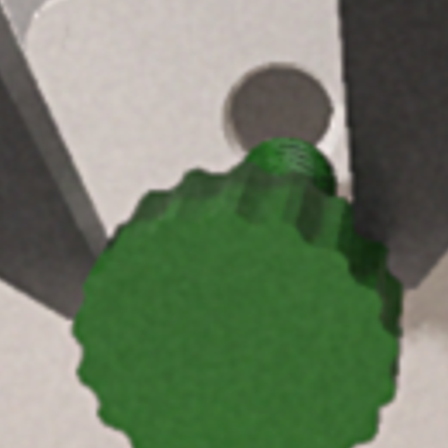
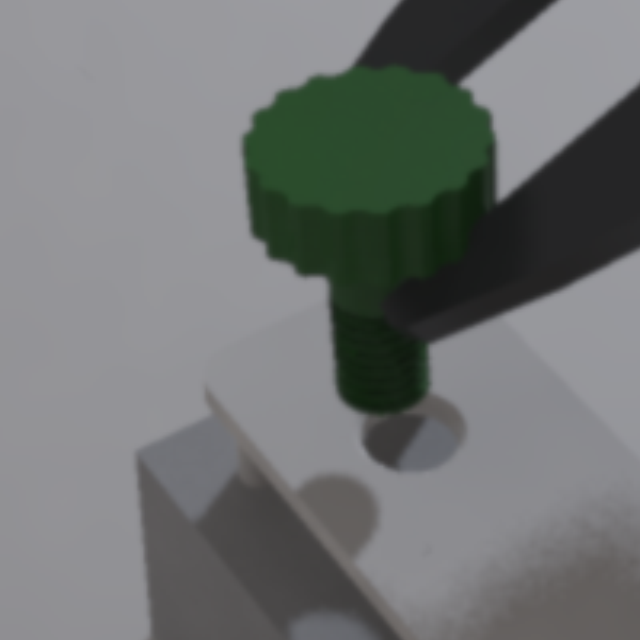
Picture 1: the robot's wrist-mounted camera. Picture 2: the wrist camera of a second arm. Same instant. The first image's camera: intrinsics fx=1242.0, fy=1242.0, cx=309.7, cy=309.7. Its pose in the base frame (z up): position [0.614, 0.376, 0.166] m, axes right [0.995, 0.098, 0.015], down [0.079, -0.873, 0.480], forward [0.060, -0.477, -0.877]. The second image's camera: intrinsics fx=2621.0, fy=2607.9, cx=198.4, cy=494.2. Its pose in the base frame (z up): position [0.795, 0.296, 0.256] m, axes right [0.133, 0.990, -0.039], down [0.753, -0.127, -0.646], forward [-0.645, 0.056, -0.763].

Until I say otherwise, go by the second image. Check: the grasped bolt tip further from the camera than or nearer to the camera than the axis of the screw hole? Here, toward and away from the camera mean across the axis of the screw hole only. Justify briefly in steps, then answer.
The second image: tip at [383, 387], screw hole at [410, 431]
The first image: tip at [287, 183], screw hole at [282, 120]
Let g be the gap along the axis, d the offset away from the second image's camera, and s the offset to the right in the second image
s ≈ -2.9 mm
In the second image it looks 4.4 mm out along the axis: 0.66 g + 0.75 d + 0.01 s = 4.4
In the first image it looks 0.6 mm across the axis (right is positive): -0.96 d + 0.27 s = 0.6
Solving: g = 8.3 mm, d = -1.4 mm
=> nearer
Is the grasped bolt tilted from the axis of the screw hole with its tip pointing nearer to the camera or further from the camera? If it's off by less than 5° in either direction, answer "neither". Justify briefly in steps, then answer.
Tip at [383, 387]
30 mm back along its center line: [368, 147]
If it were straight, that would be at [387, 170]
The difference has a component of 24.4 px further from the camera
At about 7.23 px/mm, that's 24.4 / 7.23 = 3.4 mm
Its tail end leans asin(3.4 / 30) = 7° that way, so its tip points nearer to the camera
=> nearer
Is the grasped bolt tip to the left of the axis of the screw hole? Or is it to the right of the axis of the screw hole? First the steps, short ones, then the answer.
Tip at [383, 387], screw hole at [410, 431]
Gap along the axis ≈ 8.4 mm
Pushed straight in, it lands at [381, 441]
Its miss has a component of 28.2 px to the left
Scale that way ≈ 9.6 px/mm
Offset = 28.2 / 9.6 = 2.9 mm
=> left
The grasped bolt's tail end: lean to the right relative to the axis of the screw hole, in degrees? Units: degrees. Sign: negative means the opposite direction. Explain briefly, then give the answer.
Tip at [383, 387]
30 mm back along its center line: [368, 147]
If it were straight, that would be at [387, 170]
The difference has a component of 19.9 px to the left
At about 10.7 px/mm, that's 19.9 / 10.7 = 1.9 mm
Its tail end leans asin(1.9 / 30) = 4° that way, so its tip points to the right
=> -4
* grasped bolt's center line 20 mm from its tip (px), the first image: [256, 287]
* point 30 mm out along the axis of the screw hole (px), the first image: [280, 254]
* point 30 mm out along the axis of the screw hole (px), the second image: [417, 224]
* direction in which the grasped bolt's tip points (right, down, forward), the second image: [0.09, 0.73, 0.68]
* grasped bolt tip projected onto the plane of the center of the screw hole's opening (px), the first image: [287, 151]
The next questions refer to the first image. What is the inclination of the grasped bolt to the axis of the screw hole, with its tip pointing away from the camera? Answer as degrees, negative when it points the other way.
-2
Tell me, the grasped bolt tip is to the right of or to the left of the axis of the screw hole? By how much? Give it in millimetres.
0.6 mm right
